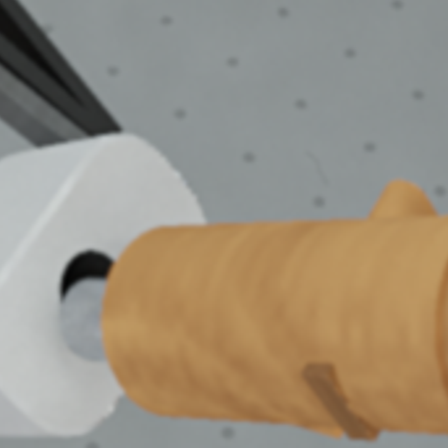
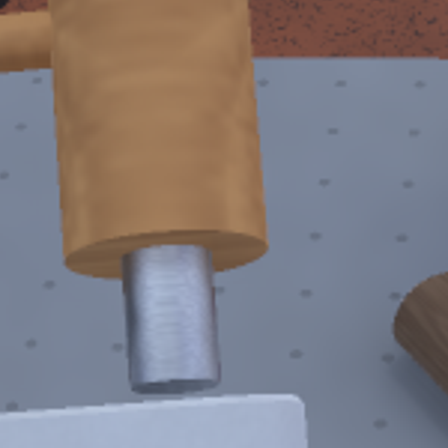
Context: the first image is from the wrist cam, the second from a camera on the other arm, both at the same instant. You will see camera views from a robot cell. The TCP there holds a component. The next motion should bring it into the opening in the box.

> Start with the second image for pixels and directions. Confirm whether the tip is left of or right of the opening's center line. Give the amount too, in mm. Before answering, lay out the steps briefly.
Tip at (175, 386), opening at (136, 409)
Gap along the axis ≈ 1.6 mm
Pushed straight in, it lands at (177, 407)
Its miss has a component of 40.9 px right
Scale that way ≈ 12.8 px/mm
Offset = 40.9 / 12.8 = 3.2 mm
Answer: 3.2 mm right
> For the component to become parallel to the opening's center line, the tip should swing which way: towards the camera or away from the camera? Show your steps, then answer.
Tip at (175, 386)
30 mm back along its center line: (148, 23)
If it were straight, that would be at (148, 12)
The difference has a component of 9.2 px away from the camera
At about 3.32 px/mm, that's 9.2 / 3.32 = 2.8 mm
Its rear end leans asin(2.8 / 30) = 5° that way, so its tip points towards the camera
Answer: away
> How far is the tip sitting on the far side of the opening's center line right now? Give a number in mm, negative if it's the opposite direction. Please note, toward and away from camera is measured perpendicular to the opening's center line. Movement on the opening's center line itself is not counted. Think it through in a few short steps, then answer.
The second image: tip at (175, 386), opening at (136, 409)
The first image: tip at (89, 320), opening at (93, 291)
Let g be the gap along the axis, d the offset away from the second image's camera, and s the offset to the right in the second image
s ≈ 3.2 mm
In the second image it looks 1.6 mm out along the axis: 1.0 g - 0.07 d = 1.6
In the first image it looks 2.5 mm across the axis (down is positive): 0.68 d + 0.73 s = 2.5
Solving: g = 1.6 mm, d = 0.2 mm
Answer: 0.2
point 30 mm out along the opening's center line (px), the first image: (331, 269)
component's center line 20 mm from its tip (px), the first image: (255, 322)
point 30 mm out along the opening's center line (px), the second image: (109, 34)
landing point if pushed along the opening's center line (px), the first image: (78, 320)
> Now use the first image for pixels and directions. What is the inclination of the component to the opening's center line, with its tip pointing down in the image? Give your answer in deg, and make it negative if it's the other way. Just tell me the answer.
-4
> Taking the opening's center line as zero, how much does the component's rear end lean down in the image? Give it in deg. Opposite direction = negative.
4
